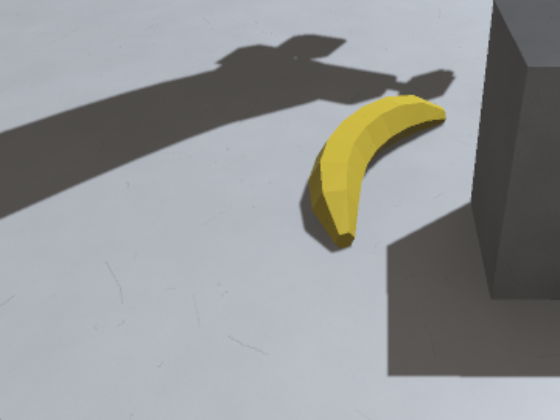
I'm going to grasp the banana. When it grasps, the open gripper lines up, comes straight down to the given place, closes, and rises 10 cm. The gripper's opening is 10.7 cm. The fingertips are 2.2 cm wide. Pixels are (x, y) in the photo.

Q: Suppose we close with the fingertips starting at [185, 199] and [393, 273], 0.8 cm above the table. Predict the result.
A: A finger catches its edge, and pushes it aside.
